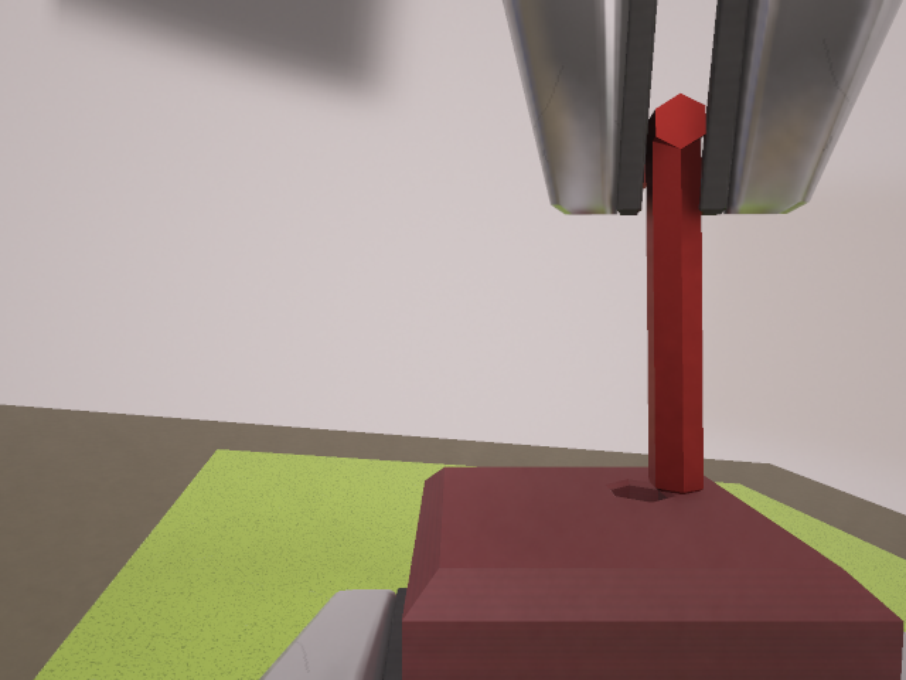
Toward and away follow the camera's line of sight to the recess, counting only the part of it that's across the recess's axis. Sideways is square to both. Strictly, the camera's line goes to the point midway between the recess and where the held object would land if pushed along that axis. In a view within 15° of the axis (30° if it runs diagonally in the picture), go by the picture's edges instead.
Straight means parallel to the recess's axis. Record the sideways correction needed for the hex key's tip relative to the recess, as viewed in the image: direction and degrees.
Left, 2°
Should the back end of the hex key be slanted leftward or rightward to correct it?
It should be slanted rightward.
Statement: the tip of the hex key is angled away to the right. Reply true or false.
true
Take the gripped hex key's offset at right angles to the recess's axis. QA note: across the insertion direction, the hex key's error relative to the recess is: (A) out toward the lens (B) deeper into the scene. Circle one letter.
B
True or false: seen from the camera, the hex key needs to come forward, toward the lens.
True
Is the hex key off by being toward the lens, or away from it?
Away from the lens, 1.3 mm.
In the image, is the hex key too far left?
No
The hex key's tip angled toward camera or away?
toward
